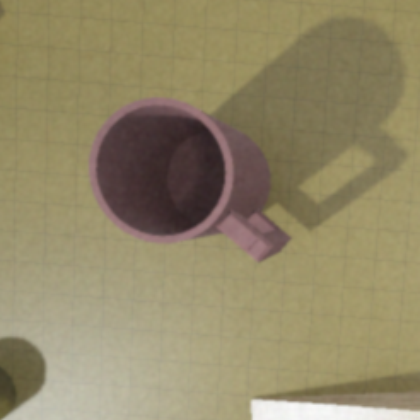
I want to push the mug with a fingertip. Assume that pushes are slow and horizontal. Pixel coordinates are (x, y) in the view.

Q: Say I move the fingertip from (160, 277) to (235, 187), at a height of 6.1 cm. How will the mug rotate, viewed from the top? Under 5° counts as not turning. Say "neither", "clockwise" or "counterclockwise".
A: counterclockwise
